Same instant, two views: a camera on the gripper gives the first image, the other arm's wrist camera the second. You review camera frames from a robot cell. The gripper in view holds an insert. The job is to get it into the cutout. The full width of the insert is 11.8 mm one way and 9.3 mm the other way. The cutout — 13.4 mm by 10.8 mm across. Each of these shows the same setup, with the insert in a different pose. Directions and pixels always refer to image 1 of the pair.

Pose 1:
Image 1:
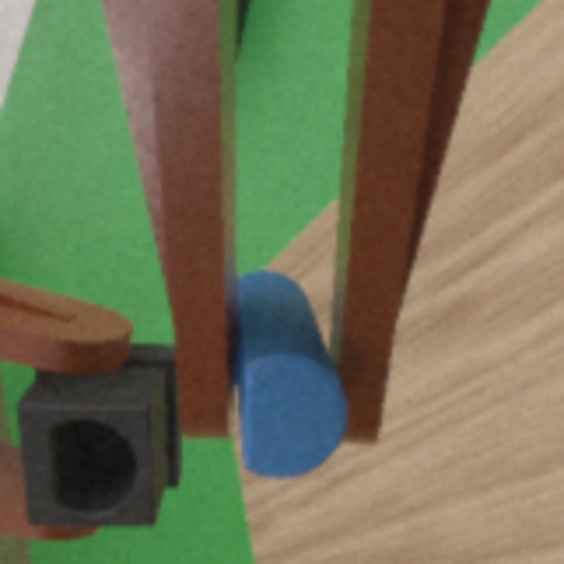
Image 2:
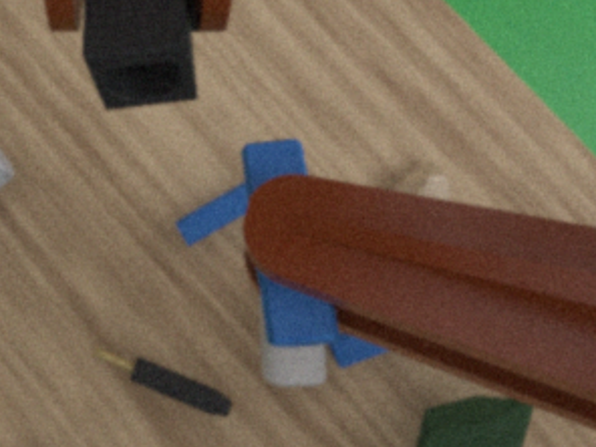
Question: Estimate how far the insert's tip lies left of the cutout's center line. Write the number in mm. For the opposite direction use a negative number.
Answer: -15

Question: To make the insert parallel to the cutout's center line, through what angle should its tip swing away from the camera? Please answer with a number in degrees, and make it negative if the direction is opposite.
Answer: -1.4

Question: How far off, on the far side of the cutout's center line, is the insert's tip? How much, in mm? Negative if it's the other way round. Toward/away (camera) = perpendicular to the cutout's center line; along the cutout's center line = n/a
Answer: -28

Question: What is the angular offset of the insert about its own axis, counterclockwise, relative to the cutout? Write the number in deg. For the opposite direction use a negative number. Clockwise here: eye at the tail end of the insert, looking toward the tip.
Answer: -0.9
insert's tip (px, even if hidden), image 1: (263, 318)
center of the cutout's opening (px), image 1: (86, 468)
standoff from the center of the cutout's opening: 3 mm

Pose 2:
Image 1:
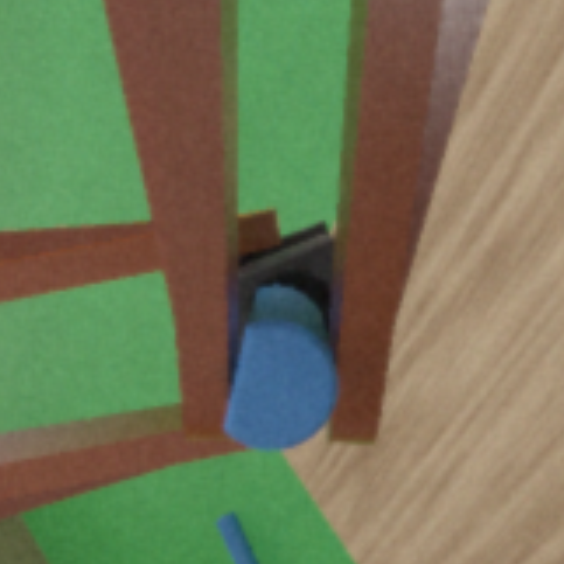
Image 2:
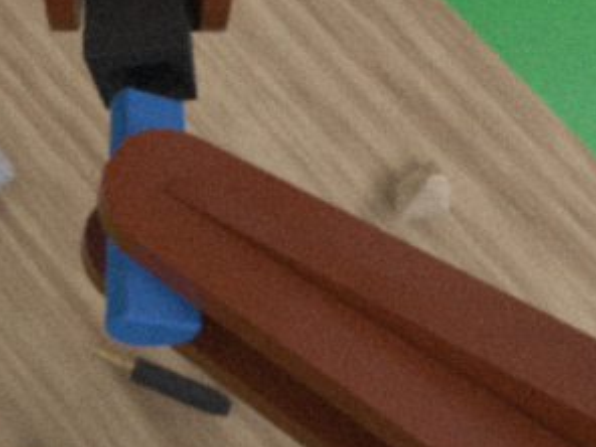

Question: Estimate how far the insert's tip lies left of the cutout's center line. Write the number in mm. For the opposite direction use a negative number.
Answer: 3

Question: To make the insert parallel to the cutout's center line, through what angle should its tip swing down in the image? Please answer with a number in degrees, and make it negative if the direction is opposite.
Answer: 2.0

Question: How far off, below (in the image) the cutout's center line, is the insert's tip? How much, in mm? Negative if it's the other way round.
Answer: 0

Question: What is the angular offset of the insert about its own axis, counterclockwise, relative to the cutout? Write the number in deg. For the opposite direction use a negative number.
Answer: -34.2
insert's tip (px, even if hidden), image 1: (276, 335)
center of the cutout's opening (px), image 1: (296, 326)
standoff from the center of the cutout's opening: 7 mm

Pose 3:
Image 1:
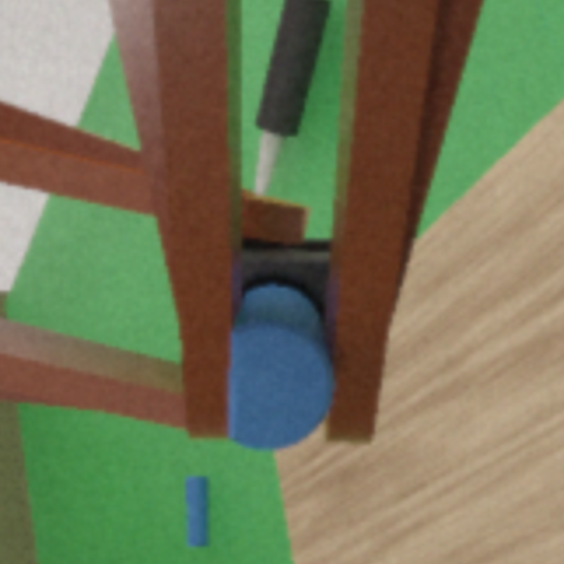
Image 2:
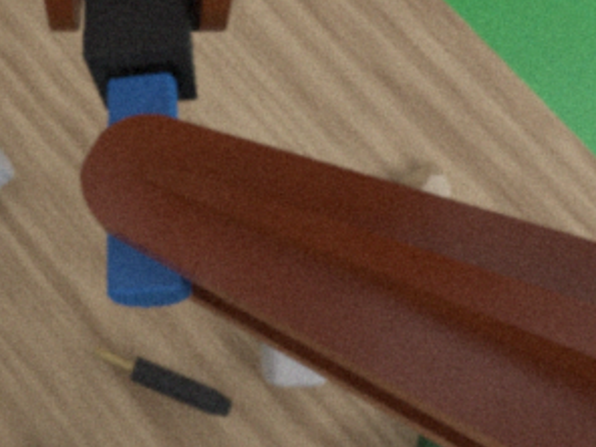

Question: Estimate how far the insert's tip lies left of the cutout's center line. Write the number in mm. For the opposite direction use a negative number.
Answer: 0

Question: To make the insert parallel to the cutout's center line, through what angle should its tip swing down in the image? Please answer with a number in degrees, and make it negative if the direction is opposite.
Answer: 0.0

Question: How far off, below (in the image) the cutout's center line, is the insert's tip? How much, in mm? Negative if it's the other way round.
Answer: 0

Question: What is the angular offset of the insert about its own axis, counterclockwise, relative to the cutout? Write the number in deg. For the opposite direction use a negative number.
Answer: 0.0
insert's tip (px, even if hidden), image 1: (273, 335)
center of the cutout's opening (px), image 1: (273, 331)
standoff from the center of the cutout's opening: 1 mm

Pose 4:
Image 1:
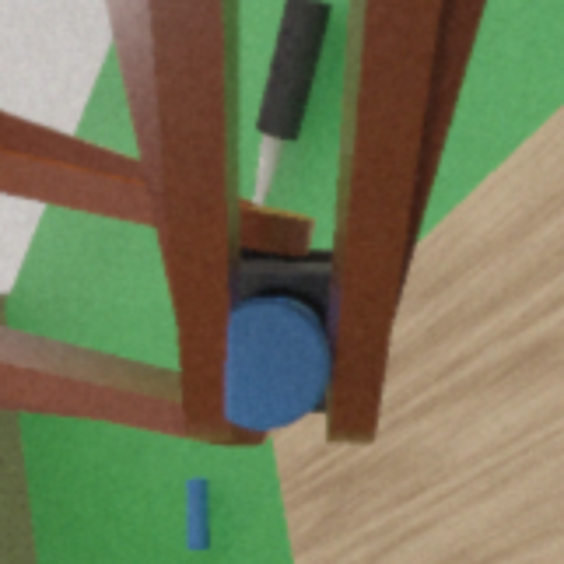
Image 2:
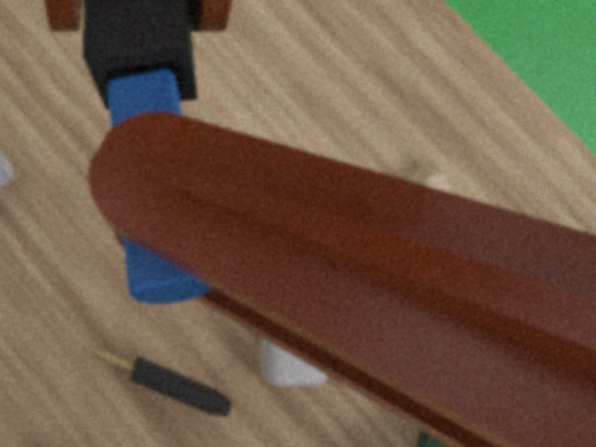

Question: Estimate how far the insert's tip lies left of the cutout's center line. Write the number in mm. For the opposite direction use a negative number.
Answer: 0

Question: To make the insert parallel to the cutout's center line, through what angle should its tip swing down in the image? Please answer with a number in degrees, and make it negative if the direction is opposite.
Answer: -5.6

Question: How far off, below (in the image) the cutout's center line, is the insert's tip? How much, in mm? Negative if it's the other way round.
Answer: 0

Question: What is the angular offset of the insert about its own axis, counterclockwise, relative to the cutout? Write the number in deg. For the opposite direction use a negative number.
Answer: 0.0
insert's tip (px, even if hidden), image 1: (279, 347)
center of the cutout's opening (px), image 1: (279, 343)
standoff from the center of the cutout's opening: 1 mm

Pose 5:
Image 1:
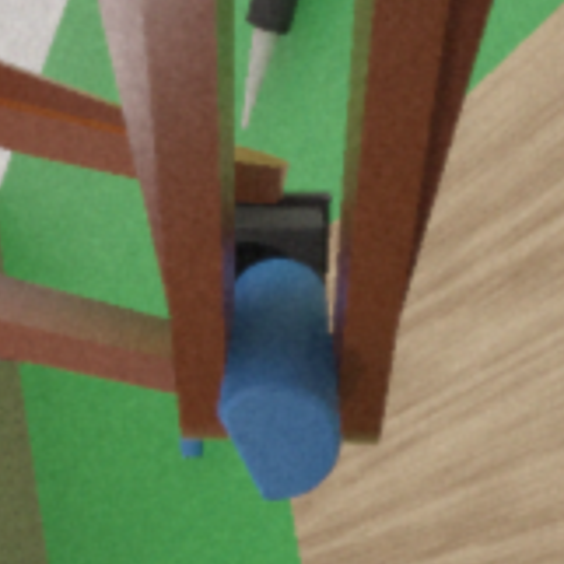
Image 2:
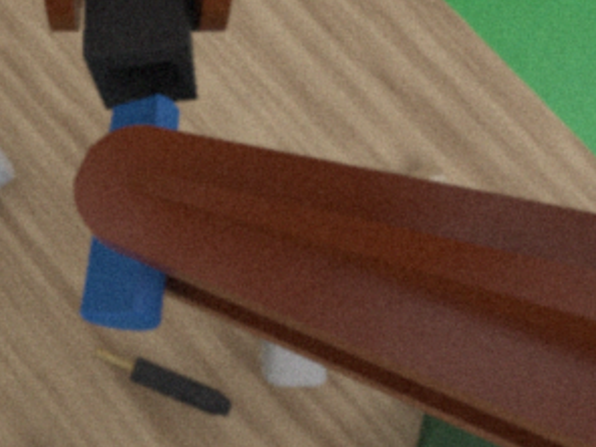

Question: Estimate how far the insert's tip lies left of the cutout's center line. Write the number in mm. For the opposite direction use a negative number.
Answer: -4

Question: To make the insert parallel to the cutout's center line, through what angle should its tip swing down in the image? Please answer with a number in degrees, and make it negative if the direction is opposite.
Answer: 8.4

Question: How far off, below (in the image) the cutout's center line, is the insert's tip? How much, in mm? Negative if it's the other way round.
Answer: 0

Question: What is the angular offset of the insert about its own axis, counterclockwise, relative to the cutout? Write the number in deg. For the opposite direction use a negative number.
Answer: 25.8
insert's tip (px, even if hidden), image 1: (279, 306)
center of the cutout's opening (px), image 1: (249, 298)
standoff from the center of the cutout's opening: 3 mm

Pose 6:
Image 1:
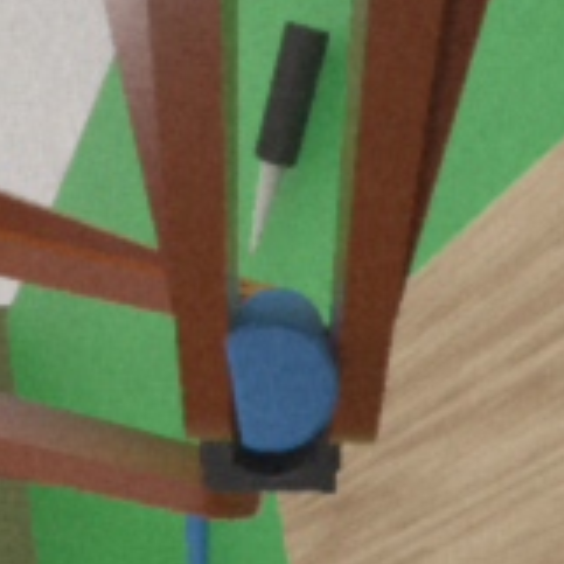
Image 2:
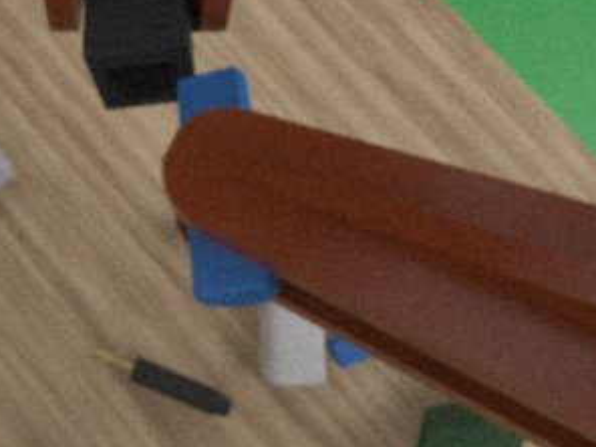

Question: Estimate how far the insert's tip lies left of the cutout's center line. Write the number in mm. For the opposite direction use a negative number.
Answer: -1

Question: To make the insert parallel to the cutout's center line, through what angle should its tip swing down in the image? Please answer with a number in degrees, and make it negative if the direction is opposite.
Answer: -0.1

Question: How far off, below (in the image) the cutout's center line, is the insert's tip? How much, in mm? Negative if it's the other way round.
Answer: -12

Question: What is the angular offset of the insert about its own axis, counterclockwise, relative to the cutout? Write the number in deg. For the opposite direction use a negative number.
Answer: 10.8
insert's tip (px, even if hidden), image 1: (276, 335)
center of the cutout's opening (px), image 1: (270, 425)
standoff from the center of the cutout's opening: 2 mm
